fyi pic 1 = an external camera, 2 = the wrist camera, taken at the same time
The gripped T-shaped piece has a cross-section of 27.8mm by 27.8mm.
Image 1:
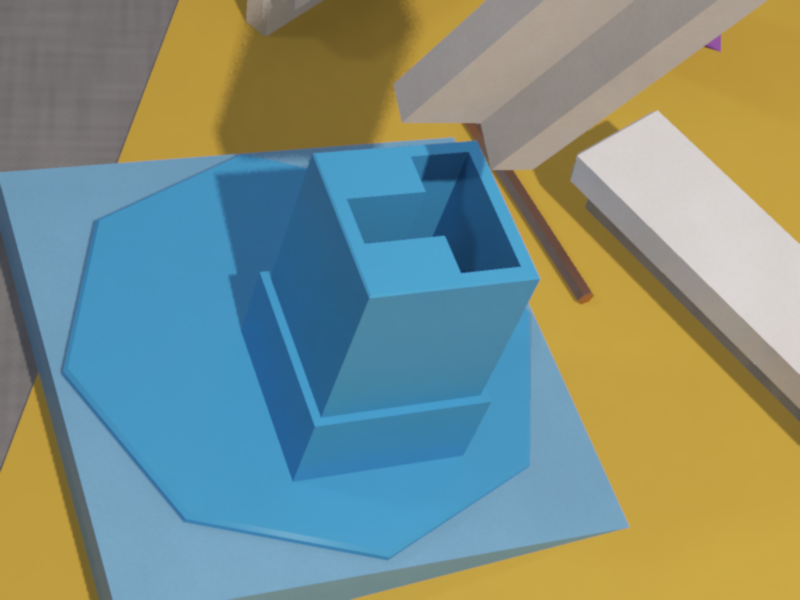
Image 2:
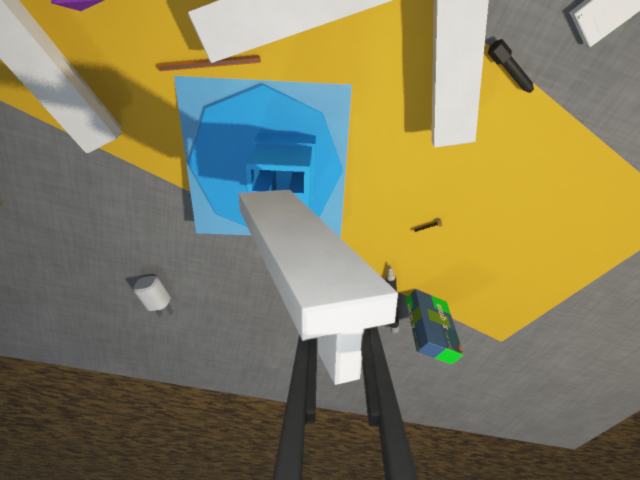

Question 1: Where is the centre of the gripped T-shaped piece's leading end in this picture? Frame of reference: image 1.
(456,106)

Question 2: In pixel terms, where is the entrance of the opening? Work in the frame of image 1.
(426,214)

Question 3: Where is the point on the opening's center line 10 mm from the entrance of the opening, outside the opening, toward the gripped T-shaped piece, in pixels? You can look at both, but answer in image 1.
(439,182)

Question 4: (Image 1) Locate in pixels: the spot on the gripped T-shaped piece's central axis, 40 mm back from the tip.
(566,14)

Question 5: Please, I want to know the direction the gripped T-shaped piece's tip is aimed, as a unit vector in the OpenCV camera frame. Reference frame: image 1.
[-0.46, 0.32, 0.83]

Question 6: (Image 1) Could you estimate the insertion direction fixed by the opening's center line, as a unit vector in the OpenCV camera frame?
[-0.26, 0.61, 0.75]

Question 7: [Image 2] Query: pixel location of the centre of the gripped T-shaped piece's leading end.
(265,215)

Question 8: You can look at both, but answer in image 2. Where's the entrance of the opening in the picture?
(278,195)

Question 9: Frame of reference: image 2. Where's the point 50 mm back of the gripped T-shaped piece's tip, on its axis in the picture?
(287,249)

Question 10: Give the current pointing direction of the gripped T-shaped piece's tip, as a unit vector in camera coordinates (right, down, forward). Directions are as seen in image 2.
[-0.34, -0.37, 0.86]

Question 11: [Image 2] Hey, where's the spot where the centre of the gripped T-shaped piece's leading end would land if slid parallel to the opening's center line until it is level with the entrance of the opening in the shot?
(271,195)

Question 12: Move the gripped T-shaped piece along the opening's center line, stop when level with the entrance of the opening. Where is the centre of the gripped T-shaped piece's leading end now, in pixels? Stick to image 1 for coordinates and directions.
(418,199)

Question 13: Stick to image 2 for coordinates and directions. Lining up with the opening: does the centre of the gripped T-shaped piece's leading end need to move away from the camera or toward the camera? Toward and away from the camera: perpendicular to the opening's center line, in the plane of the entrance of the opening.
toward

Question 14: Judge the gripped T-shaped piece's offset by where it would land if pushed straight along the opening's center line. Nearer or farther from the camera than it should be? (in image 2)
farther

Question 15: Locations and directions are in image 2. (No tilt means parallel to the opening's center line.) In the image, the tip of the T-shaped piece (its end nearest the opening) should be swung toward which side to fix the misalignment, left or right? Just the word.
right

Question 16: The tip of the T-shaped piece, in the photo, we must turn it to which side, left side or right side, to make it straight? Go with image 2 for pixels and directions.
right

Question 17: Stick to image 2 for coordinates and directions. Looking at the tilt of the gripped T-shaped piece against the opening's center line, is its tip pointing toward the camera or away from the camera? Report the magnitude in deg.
away, 13 deg

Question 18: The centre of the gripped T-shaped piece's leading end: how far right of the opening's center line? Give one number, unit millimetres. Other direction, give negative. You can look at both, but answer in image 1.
-2.7

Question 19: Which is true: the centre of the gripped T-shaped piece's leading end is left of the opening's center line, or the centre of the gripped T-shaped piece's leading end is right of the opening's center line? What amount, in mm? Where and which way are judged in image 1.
left, 2.7 mm
